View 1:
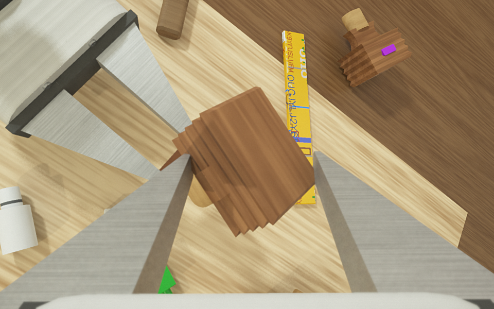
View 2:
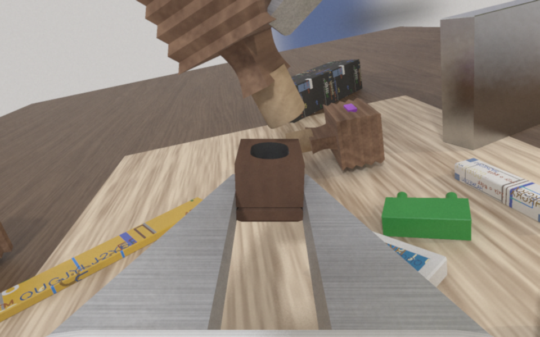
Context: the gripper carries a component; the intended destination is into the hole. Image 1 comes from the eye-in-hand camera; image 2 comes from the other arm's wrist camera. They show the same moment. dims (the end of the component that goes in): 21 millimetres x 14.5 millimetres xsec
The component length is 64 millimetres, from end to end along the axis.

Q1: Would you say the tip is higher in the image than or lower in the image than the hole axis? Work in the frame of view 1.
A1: Lower
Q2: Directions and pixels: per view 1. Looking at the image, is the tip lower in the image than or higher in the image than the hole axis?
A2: Lower
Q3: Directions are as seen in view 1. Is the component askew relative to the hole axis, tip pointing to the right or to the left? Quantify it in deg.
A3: 19.8° left
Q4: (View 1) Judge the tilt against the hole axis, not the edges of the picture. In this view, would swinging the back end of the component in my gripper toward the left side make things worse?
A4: No
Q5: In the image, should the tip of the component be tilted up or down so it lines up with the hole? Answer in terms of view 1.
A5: up
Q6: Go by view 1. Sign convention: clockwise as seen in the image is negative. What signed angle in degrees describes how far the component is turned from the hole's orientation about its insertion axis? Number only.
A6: -17.5
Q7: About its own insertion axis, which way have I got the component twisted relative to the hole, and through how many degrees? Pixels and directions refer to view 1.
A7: Clockwise, through 17.5 degrees.
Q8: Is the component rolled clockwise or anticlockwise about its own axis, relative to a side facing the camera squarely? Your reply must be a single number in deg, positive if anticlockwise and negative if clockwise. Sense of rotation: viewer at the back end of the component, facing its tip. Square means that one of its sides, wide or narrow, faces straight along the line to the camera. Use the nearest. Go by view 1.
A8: 2.8
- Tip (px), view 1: x=197, y=190
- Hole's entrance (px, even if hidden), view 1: x=195, y=171
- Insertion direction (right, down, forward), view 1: [-0.26, 0.05, 0.96]
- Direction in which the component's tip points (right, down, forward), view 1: [-0.56, 0.36, 0.74]
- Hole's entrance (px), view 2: x=269, y=150
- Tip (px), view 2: x=287, y=117
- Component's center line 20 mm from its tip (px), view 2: x=264, y=72
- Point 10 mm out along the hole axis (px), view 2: x=269, y=125
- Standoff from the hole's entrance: 11.5 mm
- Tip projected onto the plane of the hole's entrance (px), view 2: x=287, y=145
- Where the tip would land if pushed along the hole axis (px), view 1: x=195, y=188
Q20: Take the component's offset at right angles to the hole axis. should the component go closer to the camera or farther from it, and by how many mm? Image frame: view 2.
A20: closer to the camera, 6.8 mm
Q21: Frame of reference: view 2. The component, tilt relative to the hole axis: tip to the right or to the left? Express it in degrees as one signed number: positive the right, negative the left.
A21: 28.0
